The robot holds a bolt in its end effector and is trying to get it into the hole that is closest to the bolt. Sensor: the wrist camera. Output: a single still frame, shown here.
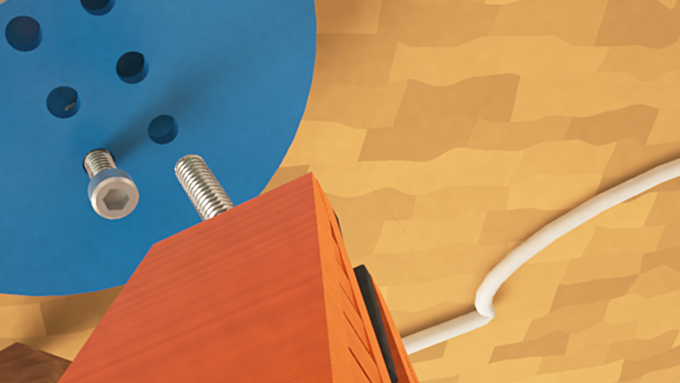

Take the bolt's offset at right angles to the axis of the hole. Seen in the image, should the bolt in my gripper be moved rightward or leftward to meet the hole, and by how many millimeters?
Rightward, 1.1 mm

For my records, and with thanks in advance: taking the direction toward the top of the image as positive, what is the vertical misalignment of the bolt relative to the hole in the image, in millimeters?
+2.2 mm
